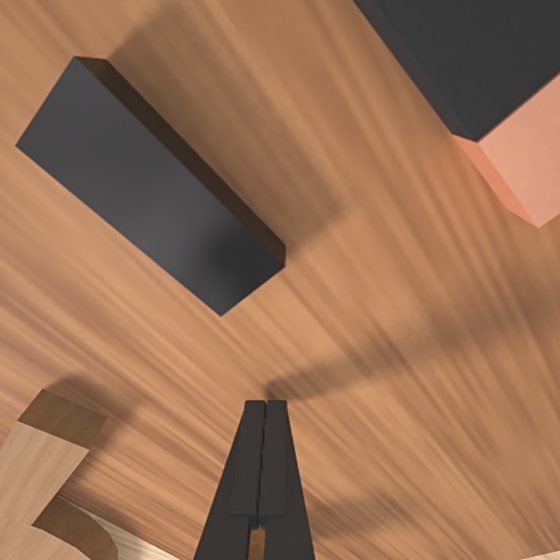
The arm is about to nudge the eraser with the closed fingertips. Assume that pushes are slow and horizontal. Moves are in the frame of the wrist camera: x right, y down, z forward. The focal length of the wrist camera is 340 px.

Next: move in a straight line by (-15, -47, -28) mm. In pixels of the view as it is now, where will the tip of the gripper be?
(209, 277)

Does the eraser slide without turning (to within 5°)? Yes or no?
Yes
